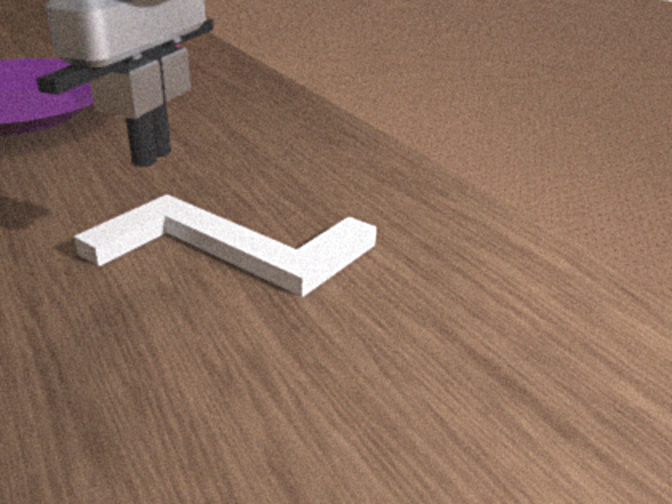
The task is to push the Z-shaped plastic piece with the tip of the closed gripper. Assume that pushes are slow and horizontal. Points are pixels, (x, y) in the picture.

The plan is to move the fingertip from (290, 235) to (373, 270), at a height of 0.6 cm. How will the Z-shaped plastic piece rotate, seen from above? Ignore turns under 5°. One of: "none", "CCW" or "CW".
CW
